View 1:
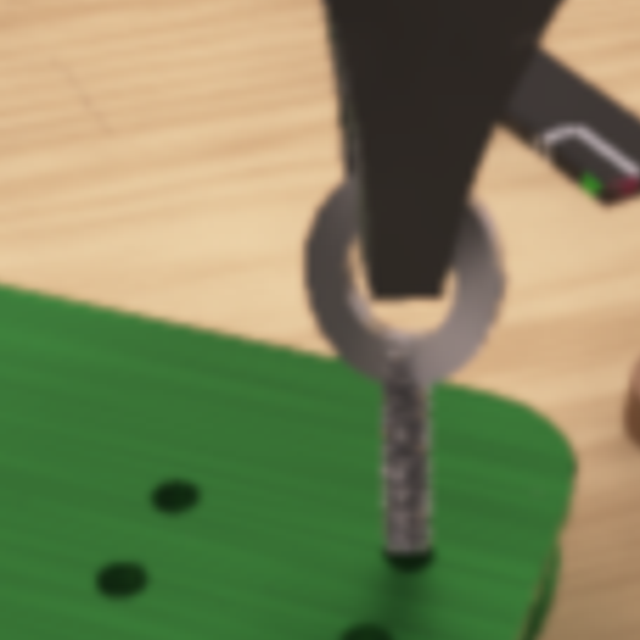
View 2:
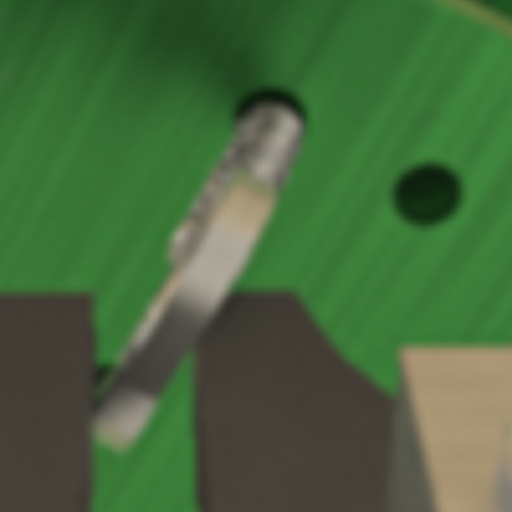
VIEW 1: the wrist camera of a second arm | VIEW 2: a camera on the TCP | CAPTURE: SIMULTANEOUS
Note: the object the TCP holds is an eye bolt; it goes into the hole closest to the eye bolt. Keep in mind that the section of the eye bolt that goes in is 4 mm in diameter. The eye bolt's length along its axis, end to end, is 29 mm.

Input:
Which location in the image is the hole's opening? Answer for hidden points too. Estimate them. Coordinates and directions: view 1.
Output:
(409, 554)

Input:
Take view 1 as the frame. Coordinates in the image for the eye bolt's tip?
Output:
(407, 542)

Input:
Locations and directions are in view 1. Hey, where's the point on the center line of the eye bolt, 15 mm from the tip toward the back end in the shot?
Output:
(405, 364)

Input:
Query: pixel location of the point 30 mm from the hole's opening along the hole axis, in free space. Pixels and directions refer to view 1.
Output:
(424, 213)

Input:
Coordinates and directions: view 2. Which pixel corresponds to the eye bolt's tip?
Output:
(271, 134)

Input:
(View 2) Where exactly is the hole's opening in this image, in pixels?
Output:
(270, 121)

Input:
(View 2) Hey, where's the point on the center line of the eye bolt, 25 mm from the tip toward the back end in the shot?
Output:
(159, 345)

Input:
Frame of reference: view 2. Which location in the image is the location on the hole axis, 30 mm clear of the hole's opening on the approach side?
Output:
(310, 392)

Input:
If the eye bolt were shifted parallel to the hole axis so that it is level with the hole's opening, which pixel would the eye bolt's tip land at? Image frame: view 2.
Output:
(270, 124)

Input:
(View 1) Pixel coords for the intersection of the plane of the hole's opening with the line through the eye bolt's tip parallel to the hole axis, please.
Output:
(406, 554)

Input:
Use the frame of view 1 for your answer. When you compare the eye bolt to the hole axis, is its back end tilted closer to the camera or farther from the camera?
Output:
Farther

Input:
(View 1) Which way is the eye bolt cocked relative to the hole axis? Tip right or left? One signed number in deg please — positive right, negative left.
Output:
3

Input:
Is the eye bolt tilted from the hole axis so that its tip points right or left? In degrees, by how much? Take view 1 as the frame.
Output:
Right, 3°
